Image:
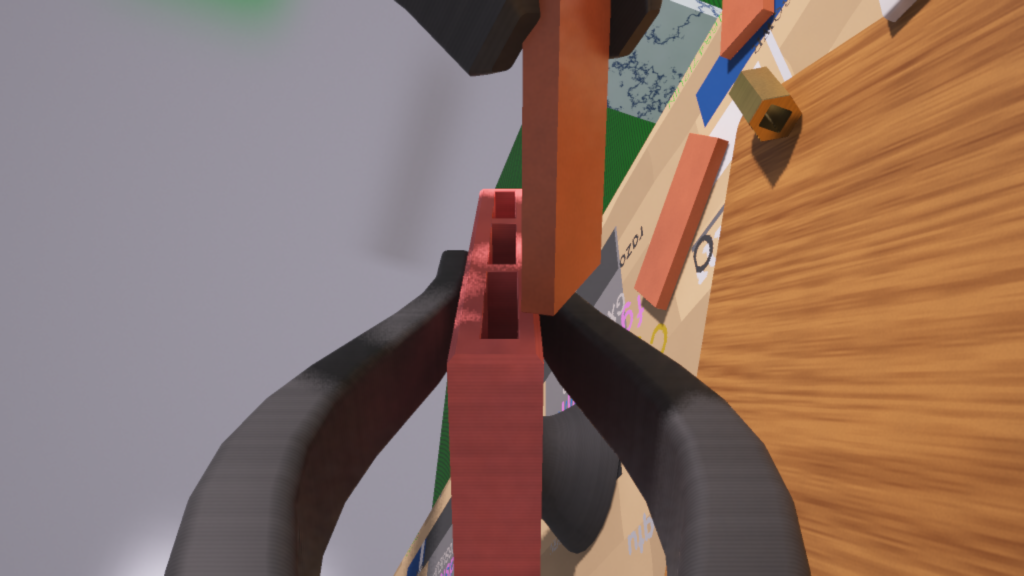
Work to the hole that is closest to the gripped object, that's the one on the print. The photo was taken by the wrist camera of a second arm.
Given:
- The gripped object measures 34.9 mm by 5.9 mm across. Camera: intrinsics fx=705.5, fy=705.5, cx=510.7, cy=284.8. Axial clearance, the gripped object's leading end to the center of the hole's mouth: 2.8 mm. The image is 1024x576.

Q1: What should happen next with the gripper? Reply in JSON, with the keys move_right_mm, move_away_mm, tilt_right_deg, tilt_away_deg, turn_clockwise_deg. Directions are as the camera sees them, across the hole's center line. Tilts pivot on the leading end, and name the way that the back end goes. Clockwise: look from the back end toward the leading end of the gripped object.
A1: {"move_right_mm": -12.3, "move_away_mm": -1.0, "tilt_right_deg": 0, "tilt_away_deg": -3, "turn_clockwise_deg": -20}
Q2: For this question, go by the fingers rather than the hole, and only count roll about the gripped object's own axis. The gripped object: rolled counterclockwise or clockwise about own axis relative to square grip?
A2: counterclockwise
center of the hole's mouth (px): [501, 300]
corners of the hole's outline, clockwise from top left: [487, 271], [517, 271], [518, 338], [480, 338]
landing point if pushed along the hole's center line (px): [564, 299]
